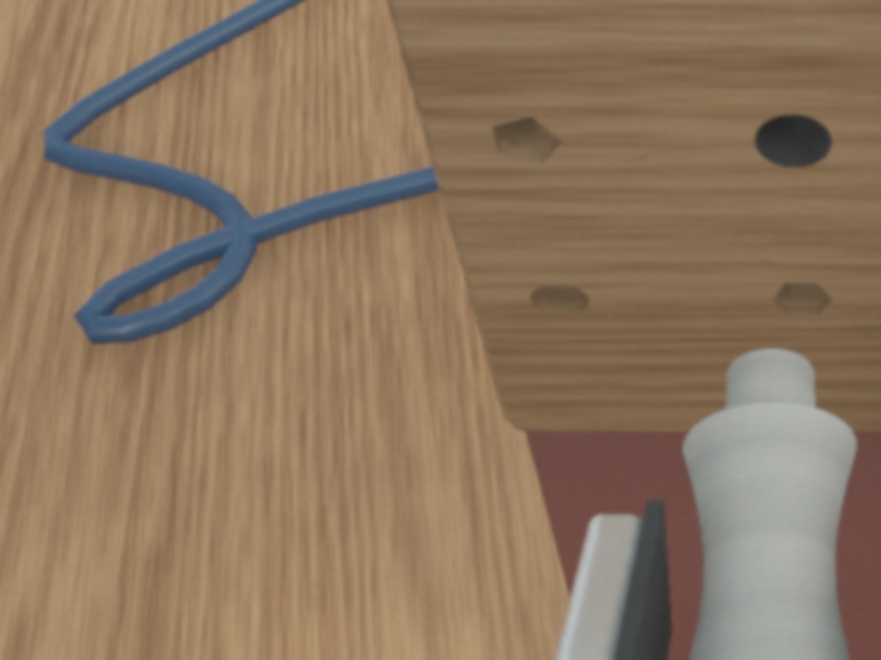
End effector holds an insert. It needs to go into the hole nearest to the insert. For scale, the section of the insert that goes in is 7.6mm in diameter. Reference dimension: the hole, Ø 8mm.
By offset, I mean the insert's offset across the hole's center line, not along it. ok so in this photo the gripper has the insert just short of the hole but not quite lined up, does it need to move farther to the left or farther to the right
farther to the right
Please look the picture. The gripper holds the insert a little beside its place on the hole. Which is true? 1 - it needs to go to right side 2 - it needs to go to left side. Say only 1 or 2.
1
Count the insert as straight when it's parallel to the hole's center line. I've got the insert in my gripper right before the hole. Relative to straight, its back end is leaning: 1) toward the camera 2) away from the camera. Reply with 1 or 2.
2
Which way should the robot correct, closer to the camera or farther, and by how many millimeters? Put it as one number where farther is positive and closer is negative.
+2 mm
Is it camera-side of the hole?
Yes.
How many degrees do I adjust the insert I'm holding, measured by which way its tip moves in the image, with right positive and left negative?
3°
